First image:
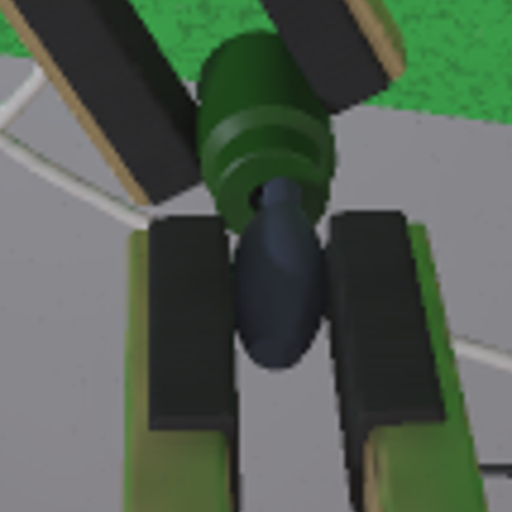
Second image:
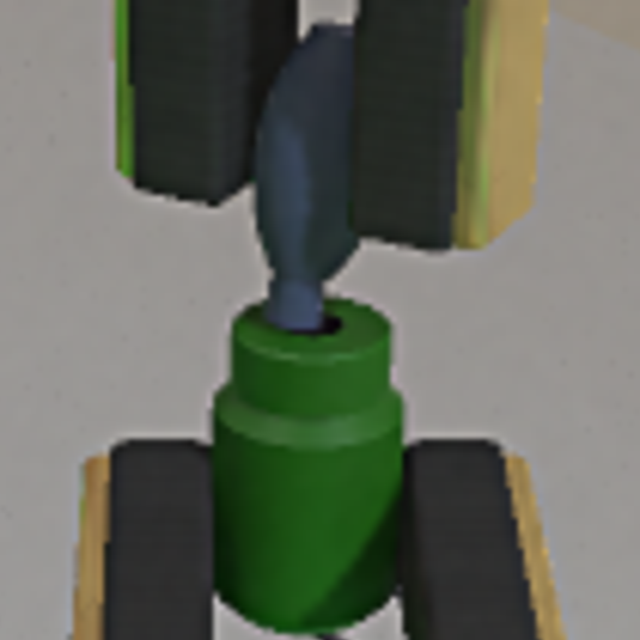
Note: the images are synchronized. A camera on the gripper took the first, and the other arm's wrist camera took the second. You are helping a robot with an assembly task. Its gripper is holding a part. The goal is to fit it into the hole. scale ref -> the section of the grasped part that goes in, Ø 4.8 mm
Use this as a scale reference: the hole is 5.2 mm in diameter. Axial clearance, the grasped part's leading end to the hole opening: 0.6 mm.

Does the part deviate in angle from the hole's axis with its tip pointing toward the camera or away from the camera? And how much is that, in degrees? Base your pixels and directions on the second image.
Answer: 7° toward

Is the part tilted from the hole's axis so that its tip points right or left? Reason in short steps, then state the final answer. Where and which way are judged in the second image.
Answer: Tip at (290, 321)
20 mm back along its center line: (336, 93)
If it were straight, that would be at (297, 96)
The difference has a component of 38.5 px right
At about 12.17 px/mm, that's 38.5 / 12.17 = 3.2 mm
Its back end leans asin(3.2 / 20) = 9° that way, so its tip points left
Answer: Left

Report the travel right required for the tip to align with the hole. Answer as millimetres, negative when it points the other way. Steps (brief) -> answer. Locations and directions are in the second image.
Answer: Tip at (290, 321), hole at (311, 323)
Gap along the axis ≈ 0.6 mm
Pushed straight in, it lands at (290, 327)
Its miss has a component of 21.4 px left
Scale that way ≈ 11.57 px/mm
Offset = 21.4 / 11.57 = 1.8 mm
Answer: +1.8
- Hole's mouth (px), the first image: (271, 199)
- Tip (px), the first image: (282, 190)
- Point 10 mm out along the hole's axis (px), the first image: (276, 250)
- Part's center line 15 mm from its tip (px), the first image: (278, 284)
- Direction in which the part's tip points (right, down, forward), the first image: [0.06, -0.76, 0.64]
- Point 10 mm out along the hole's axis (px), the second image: (315, 215)
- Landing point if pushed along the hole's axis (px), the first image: (282, 187)
